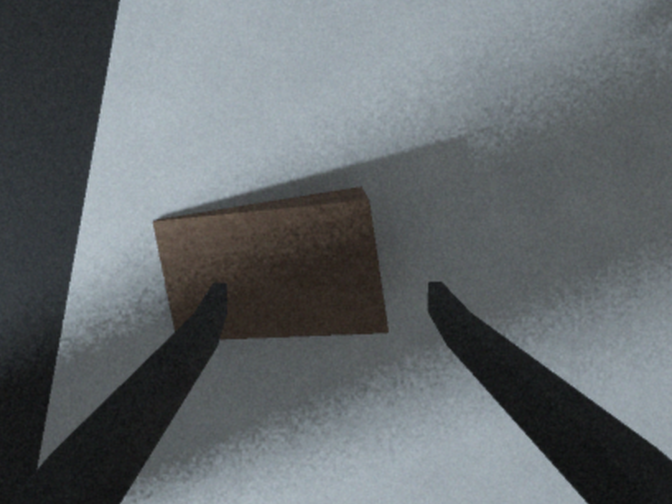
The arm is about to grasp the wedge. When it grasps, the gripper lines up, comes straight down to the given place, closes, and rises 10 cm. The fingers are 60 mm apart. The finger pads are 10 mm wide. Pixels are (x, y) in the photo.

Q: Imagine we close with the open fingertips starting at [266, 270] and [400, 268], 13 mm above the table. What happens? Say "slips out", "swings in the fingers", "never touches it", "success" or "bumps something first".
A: bumps something first
